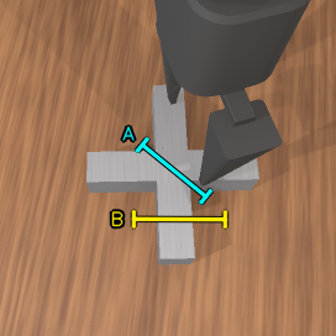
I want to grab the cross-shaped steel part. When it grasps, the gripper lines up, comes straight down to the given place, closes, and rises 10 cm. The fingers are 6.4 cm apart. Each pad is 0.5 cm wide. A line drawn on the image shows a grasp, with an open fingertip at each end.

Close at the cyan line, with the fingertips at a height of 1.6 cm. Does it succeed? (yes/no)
yes
